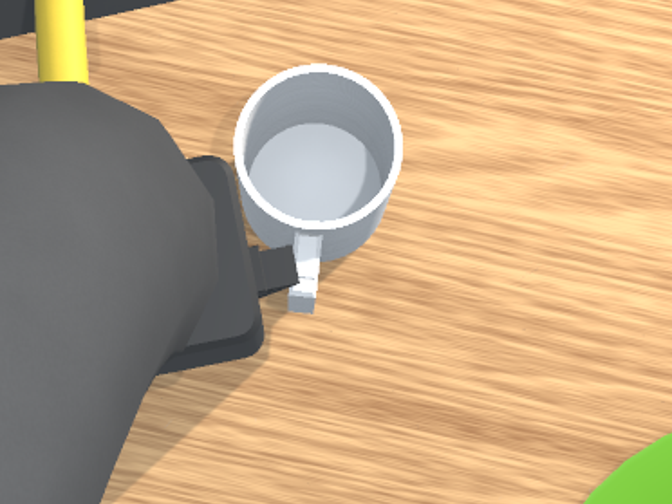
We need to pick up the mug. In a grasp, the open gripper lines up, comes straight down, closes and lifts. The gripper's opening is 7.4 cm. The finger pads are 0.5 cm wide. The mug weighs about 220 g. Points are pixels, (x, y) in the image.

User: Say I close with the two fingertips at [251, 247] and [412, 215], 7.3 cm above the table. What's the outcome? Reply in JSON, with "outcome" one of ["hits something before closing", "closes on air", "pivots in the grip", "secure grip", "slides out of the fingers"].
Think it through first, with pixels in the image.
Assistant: Way in: clear.
The fingers overlap it by 2.9 cm from their tips.
Width at the pads: 3.9 cm
Once gripped, the pads press on it head-on.
Weight: about 220 g
Center of mass: [314, 185], 2.7 cm horizontally from the middle of where it's gripped
The pads can hold that.
Answer: {"outcome": "secure grip"}
